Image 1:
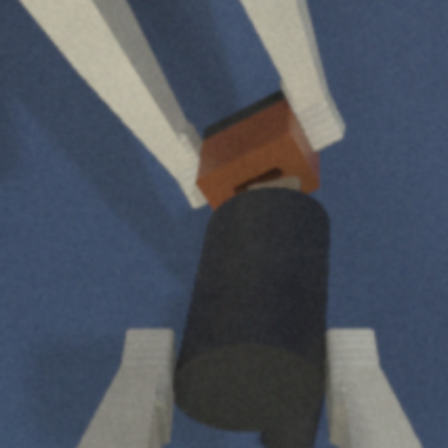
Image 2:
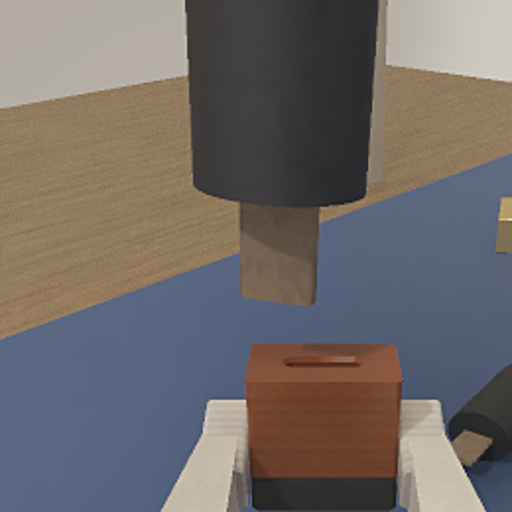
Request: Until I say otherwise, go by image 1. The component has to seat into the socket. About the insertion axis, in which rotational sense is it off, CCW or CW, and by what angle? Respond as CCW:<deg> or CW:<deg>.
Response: CW:13
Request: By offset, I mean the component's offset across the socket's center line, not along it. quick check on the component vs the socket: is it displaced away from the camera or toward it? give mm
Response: toward the camera, 7 mm
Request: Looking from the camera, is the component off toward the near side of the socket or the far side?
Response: Near side
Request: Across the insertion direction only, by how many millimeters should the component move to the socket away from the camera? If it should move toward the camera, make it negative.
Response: +7 mm
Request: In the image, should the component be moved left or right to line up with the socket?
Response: Left
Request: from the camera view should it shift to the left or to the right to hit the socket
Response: to the left
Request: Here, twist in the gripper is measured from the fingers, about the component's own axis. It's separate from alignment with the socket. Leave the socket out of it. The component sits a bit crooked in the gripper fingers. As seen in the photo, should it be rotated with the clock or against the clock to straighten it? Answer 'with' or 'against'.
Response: with
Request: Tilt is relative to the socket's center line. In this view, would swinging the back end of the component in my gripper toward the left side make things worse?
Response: Yes
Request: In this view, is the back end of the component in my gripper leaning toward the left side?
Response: Yes
